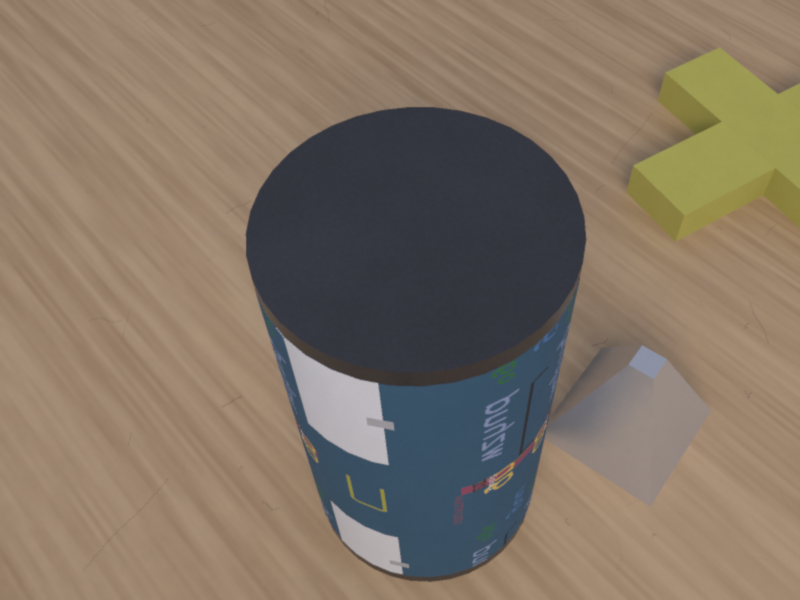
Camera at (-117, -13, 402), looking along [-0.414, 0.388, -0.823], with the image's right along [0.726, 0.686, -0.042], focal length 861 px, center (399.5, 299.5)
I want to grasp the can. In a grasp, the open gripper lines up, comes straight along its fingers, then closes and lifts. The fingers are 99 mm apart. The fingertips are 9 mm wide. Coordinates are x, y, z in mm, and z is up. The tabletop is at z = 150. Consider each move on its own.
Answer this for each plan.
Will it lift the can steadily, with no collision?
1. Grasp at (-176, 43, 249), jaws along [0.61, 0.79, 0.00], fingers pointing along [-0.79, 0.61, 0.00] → No.
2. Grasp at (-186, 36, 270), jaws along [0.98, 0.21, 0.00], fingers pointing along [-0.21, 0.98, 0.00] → No.
